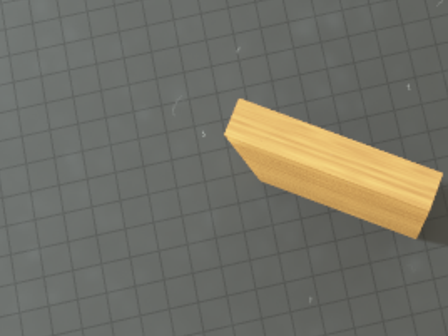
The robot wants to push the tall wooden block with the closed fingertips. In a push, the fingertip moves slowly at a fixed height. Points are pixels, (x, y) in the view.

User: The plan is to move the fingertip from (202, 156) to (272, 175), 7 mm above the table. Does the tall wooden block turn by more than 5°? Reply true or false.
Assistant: false
